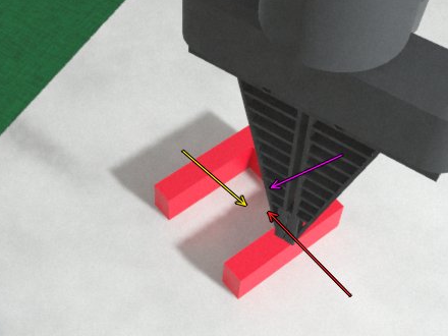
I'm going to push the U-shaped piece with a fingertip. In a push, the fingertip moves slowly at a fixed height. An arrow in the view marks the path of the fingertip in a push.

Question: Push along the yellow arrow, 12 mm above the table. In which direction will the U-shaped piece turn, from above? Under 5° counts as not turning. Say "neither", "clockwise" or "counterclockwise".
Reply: counterclockwise
